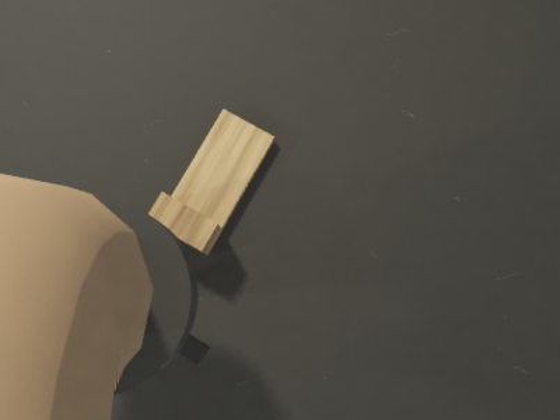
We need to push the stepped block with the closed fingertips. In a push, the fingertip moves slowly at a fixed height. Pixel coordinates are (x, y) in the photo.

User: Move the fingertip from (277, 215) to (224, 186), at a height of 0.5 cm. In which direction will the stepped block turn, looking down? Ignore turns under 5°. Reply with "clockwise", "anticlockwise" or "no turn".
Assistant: anticlockwise
